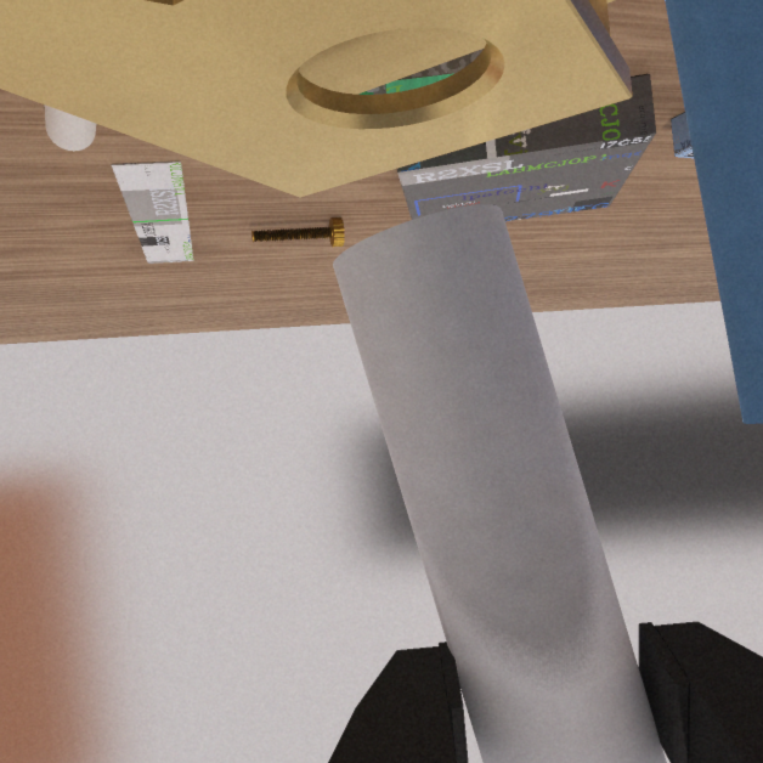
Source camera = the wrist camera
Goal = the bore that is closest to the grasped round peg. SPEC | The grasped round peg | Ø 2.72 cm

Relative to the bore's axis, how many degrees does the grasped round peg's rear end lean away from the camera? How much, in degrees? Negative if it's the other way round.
1
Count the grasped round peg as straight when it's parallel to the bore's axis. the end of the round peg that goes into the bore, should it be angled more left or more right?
right
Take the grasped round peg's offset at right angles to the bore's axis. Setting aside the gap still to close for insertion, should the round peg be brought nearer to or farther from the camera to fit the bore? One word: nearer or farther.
farther
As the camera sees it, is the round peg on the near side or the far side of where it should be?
the near side
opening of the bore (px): (394, 85)
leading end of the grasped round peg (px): (416, 239)
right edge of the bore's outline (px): (492, 70)
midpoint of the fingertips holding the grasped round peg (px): (546, 670)
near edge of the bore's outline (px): (389, 37)
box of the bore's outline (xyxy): [297, 34, 492, 124]
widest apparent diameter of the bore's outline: 196 px
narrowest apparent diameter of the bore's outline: 86 px
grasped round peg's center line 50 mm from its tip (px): (509, 547)
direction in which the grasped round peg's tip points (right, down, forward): [-0.29, -0.96, -0.01]
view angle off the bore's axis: 66°
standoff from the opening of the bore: 25.2 mm
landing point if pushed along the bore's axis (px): (399, 78)
